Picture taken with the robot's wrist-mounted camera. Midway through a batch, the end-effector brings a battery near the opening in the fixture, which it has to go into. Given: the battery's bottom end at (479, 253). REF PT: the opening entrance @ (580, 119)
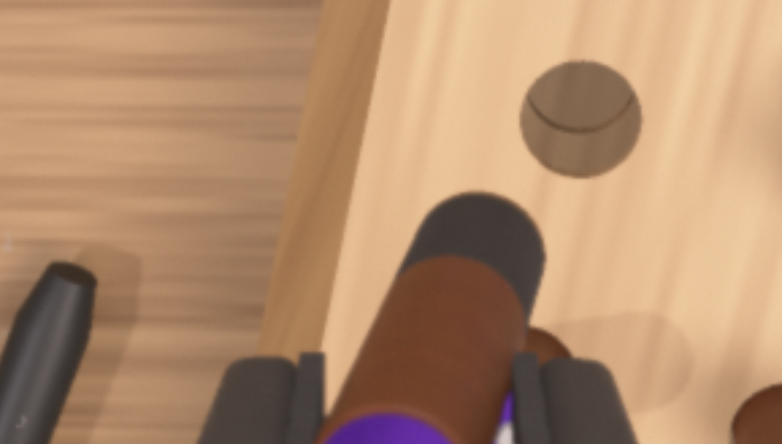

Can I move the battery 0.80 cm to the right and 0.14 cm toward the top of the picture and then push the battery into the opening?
Not yet. Swing the battery's back end 4.7° to the right, pivoting on its tip. Then make that move, and slide it straight in.
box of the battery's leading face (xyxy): [416, 192, 543, 313]
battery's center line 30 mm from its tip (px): (424, 398)
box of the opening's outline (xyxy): [519, 60, 641, 178]
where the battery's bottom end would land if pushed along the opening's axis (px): (495, 132)
